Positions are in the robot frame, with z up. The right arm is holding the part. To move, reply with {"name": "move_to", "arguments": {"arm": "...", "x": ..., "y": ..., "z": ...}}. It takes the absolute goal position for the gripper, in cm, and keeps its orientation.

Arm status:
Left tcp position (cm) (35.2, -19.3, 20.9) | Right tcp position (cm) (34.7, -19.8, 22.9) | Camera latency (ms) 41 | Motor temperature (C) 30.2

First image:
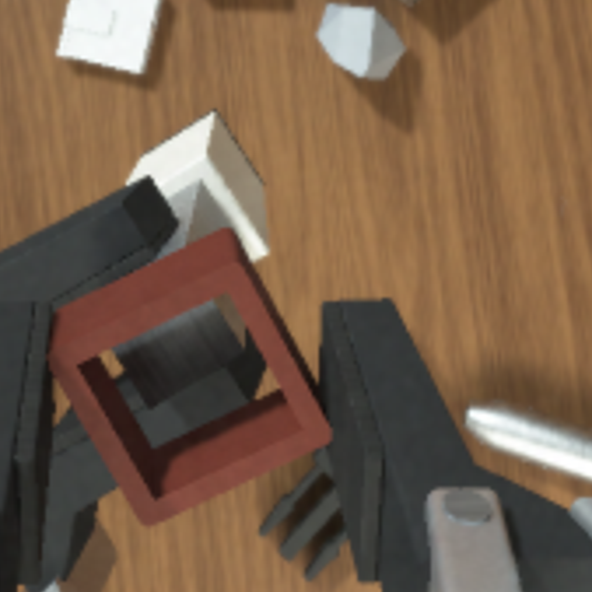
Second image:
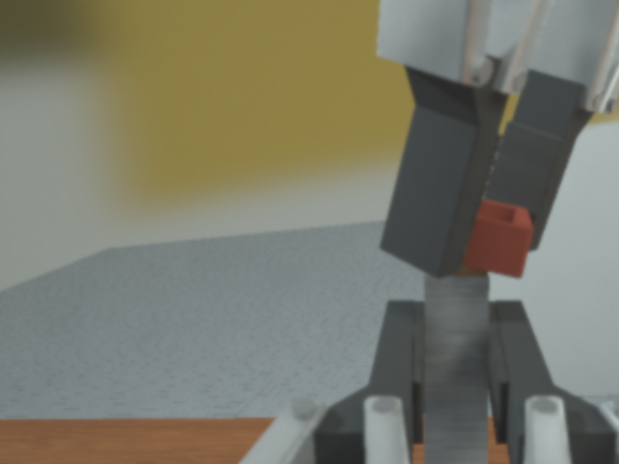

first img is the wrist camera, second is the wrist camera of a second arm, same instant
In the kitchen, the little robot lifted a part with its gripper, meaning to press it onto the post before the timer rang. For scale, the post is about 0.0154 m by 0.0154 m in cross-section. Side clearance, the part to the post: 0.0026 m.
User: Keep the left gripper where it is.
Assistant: {"name": "move_to", "arguments": {"arm": "left", "x": 35.2, "y": -19.3, "z": 20.9}}
